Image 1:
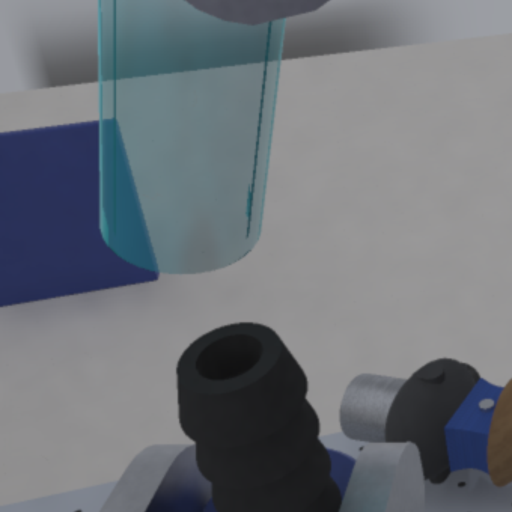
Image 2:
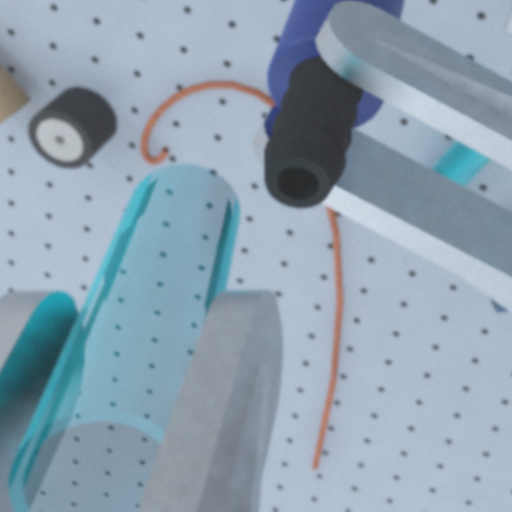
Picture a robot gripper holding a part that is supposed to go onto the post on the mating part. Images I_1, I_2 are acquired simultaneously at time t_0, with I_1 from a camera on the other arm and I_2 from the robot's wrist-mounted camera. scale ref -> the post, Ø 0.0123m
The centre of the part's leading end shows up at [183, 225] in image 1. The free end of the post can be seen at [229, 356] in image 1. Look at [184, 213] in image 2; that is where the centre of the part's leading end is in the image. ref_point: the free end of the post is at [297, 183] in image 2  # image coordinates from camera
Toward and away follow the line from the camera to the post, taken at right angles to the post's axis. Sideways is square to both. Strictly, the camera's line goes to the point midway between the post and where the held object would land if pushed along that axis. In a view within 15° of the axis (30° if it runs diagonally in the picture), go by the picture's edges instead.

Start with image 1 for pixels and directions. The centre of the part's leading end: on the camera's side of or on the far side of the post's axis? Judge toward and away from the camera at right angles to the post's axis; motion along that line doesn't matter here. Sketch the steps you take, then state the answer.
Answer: Image 1: leading end at [183, 225], post at [229, 356]
Image 2: leading end at [184, 213], post at [297, 183]
Let g be the gap along the axis, d the offset away from image 1's camera, and s the offset to the right in image 1
s ≈ 0.1 mm
In image 1 it looks 14.3 mm out along the axis: 0.76 g + 0.65 d = 14.3
In image 2 it looks -13.7 mm across the axis (right is positive): -0.95 d - 0.31 s = -13.7
Solving: g = 6.5 mm, d = 14.4 mm
Final answer: far side
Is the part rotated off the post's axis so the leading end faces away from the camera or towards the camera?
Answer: away
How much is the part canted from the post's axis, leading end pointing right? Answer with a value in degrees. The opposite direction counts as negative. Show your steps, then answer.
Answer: Leading end at [183, 225]
20 mm back along its center line: [192, 61]
If it were straight, that would be at [121, 50]
The difference has a component of 62.9 px right
At about 11.99 px/mm, that's 62.9 / 11.99 = 5.2 mm
Its tail end leans asin(5.2 / 20) = 15° that way, so its leading end points left
Final answer: -15
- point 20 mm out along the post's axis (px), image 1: [168, 185]
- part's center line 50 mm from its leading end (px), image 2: [107, 460]
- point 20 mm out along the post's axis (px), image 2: [267, 286]
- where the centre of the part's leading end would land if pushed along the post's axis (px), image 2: [197, 182]
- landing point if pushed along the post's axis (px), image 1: [200, 274]
